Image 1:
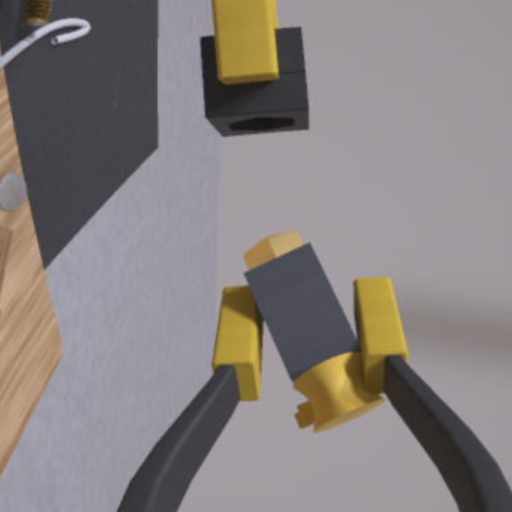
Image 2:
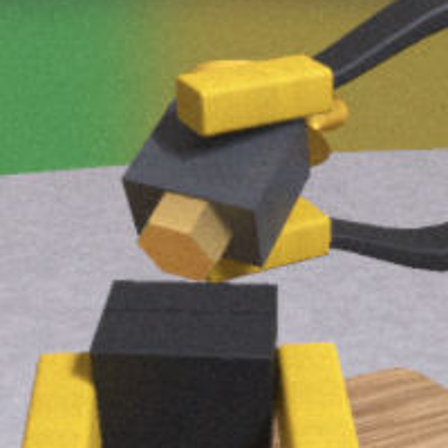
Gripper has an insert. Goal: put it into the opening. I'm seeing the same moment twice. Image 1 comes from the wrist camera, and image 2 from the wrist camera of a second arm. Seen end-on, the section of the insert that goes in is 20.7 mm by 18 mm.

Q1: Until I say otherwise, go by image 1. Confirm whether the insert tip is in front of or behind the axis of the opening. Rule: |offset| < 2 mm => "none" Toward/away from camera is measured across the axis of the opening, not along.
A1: behind

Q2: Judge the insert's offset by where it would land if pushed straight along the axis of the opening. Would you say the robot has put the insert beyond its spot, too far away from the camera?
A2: Yes

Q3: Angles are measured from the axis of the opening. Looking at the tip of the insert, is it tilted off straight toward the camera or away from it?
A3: Away

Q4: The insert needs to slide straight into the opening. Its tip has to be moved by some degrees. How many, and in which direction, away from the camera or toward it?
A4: 23 degrees, toward the camera.

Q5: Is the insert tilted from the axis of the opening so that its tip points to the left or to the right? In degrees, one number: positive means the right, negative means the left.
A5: -20

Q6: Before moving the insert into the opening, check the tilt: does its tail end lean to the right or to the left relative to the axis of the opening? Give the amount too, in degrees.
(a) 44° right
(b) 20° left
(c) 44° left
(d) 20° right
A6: d

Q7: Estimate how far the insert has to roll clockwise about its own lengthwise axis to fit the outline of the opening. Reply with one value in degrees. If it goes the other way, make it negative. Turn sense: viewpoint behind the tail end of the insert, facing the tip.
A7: 0

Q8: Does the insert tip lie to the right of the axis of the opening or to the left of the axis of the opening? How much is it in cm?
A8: 0.03 cm right
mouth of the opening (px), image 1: (261, 124)
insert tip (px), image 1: (271, 247)
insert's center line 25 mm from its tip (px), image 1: (305, 319)
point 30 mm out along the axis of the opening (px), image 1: (269, 225)
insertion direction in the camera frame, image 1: [-0.07, -0.99, -0.11]
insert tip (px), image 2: (174, 253)
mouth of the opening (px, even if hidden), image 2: (197, 342)
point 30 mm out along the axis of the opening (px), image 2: (212, 266)
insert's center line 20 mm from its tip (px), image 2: (210, 192)
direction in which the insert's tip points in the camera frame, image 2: [-0.47, 0.79, -0.39]
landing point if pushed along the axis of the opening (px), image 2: (151, 342)
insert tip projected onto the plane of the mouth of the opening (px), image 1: (262, 130)

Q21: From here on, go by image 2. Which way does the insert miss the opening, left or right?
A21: left

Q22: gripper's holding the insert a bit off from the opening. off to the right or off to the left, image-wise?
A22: to the left
